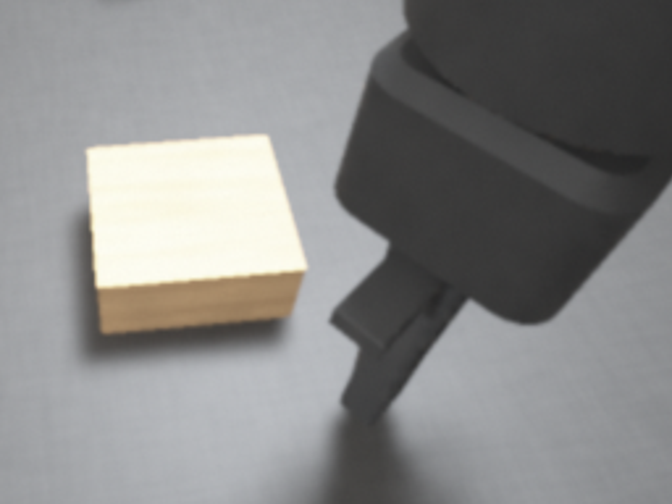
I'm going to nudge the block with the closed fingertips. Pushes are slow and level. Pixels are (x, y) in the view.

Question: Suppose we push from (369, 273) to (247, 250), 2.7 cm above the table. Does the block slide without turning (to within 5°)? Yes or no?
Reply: No
